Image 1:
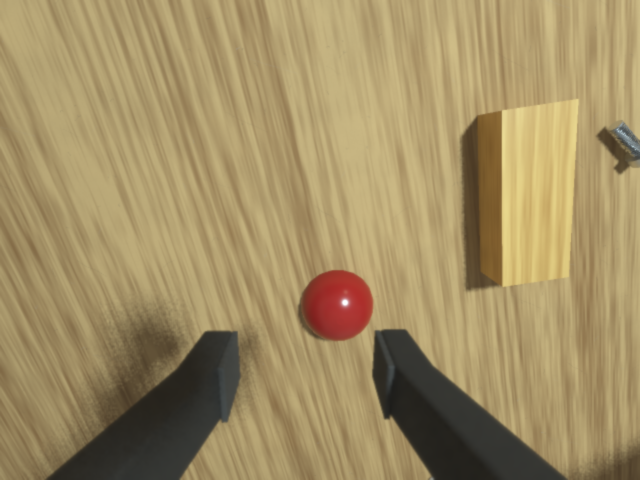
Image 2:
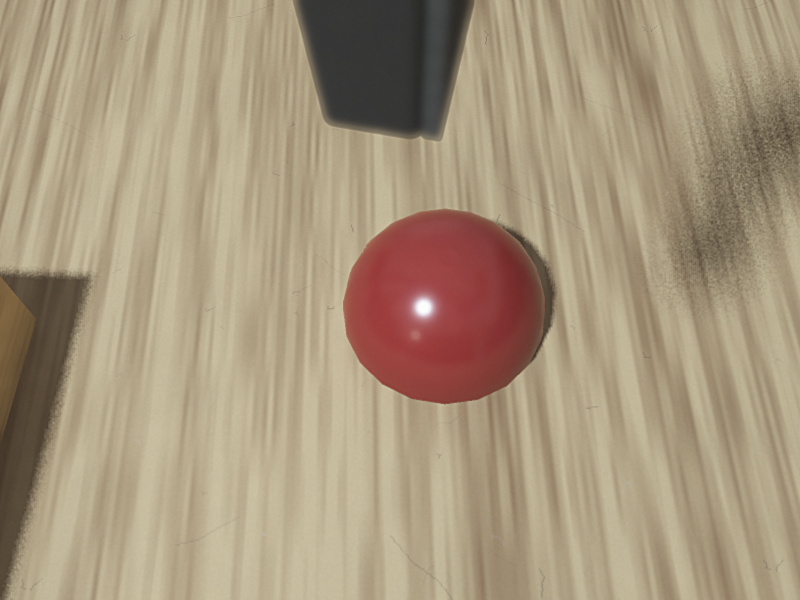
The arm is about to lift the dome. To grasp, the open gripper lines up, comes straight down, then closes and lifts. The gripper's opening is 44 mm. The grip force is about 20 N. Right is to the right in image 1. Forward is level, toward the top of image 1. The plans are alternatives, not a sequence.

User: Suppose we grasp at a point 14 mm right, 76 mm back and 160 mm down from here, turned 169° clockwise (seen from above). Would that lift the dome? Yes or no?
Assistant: No

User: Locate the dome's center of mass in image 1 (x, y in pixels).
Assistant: (338, 310)

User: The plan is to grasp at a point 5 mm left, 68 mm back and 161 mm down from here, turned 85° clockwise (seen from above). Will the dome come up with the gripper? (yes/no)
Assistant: no

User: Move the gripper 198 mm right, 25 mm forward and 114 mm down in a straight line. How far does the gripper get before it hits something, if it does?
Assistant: All the way

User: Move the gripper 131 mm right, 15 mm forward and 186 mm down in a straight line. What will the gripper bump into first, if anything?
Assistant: The block
